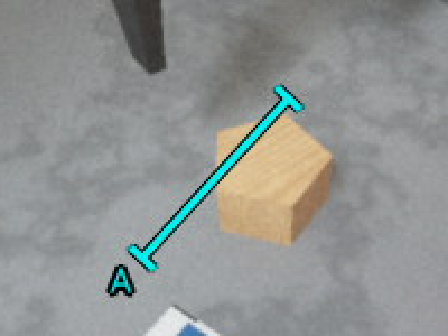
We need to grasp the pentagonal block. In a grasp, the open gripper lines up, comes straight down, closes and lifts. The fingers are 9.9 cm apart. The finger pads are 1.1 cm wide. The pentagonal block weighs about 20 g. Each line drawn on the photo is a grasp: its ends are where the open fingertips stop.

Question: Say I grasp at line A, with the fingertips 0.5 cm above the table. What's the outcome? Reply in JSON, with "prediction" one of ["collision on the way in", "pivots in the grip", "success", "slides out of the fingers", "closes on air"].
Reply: {"prediction": "slides out of the fingers"}
